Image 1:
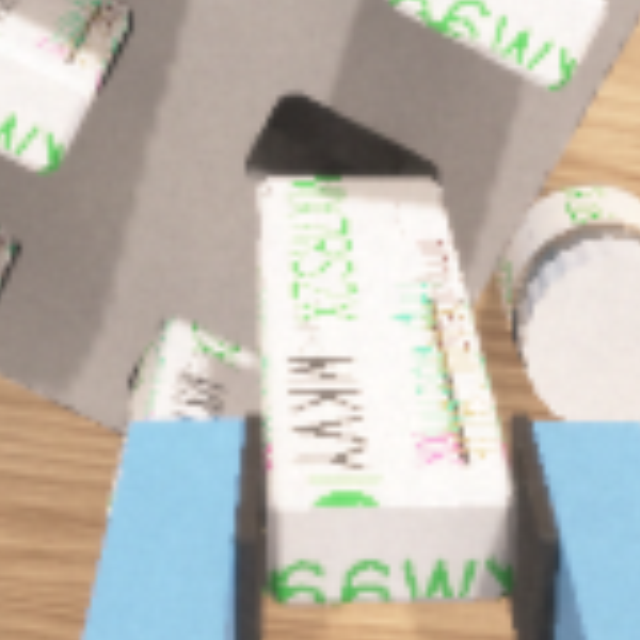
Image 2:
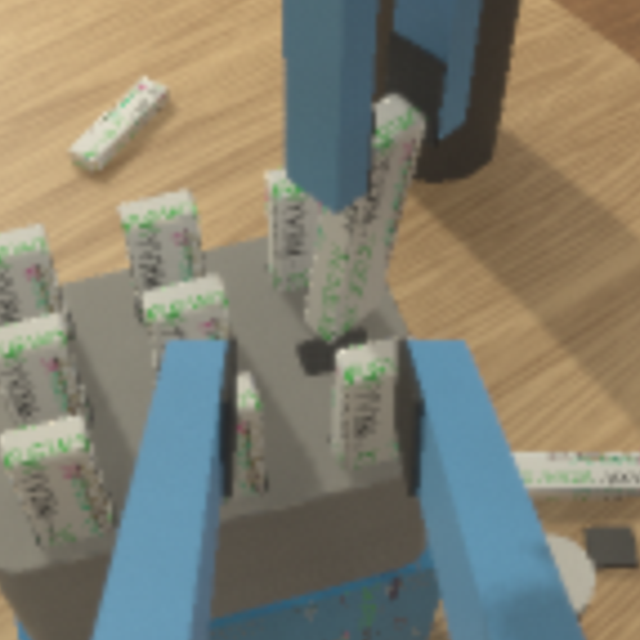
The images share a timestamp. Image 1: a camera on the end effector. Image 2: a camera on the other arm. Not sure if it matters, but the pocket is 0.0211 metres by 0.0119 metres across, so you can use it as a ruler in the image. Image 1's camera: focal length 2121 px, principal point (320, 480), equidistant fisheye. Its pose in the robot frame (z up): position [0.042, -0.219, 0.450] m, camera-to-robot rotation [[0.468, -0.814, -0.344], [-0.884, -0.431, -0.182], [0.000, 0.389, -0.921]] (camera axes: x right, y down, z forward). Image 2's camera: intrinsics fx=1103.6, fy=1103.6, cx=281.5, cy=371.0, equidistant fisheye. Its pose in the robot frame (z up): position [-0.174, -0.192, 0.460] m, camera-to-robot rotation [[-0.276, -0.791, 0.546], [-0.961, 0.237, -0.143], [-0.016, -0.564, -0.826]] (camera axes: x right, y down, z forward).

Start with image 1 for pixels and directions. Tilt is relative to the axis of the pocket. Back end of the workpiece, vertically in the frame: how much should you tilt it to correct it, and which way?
6°, up
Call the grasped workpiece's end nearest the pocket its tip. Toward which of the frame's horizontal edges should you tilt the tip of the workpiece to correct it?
Toward the bottom edge
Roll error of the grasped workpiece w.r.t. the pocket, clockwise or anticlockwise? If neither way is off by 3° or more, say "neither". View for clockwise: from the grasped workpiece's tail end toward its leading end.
Anticlockwise
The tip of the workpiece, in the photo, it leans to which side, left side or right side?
left
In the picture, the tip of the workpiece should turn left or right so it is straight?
right
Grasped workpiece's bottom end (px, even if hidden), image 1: (346, 220)
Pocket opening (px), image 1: (342, 172)
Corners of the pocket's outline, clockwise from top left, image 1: (285, 85), (449, 169), (399, 257), (236, 175)
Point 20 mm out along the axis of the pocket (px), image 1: (344, 220)
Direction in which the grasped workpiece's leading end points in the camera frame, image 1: [-0.04, -0.48, 0.88]
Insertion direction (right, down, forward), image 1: [0.00, -0.39, 0.92]
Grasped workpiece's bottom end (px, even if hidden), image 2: (341, 312)
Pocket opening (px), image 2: (337, 351)
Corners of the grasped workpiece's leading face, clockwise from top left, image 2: (306, 321), (353, 285), (375, 305), (329, 341)
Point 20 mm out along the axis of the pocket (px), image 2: (339, 306)
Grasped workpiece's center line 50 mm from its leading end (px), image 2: (369, 184)
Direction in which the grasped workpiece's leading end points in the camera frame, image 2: [-0.08, 0.53, 0.85]
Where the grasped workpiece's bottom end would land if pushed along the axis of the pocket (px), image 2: (339, 352)
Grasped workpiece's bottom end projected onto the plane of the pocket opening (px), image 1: (345, 178)
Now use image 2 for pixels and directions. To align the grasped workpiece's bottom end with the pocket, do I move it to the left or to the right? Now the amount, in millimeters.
Left, 1 mm
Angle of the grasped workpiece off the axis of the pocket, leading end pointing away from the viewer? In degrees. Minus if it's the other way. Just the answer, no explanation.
2
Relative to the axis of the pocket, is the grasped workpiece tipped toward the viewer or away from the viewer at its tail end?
Toward
